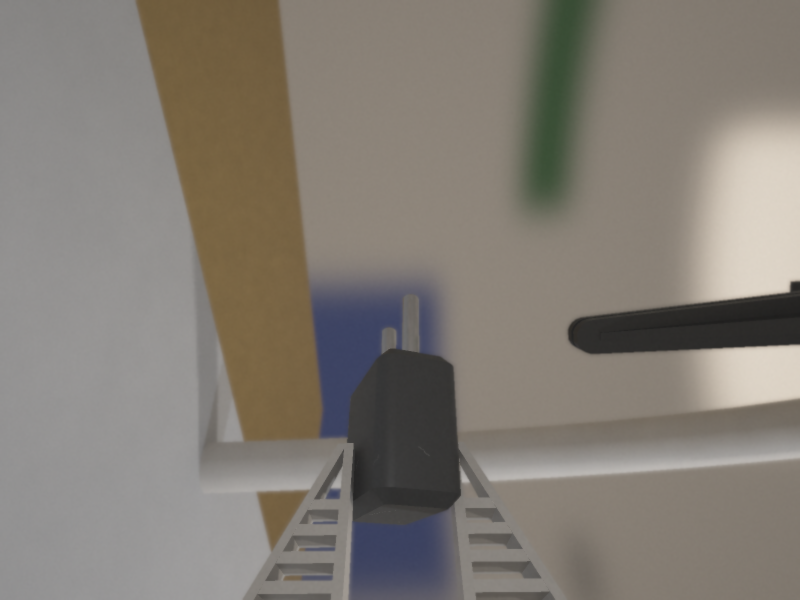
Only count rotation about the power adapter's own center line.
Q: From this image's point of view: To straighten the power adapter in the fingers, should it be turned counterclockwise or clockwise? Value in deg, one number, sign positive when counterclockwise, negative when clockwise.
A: 19
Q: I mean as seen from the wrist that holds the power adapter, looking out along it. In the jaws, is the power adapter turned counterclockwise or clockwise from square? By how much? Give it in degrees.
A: Clockwise, 19°
